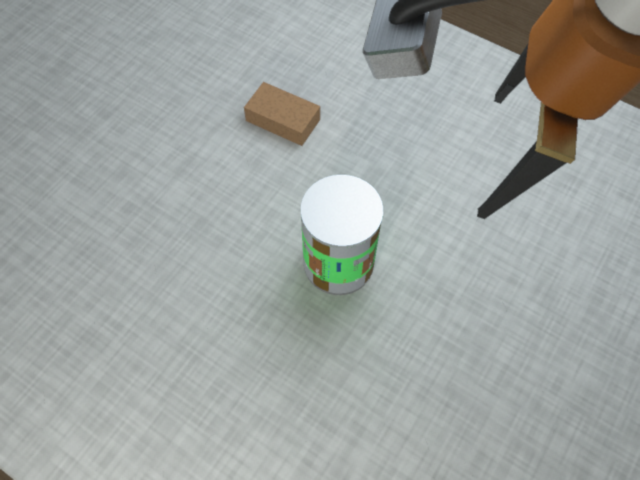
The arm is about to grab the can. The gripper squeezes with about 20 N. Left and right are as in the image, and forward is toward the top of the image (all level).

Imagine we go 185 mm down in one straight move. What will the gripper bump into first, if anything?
Nothing
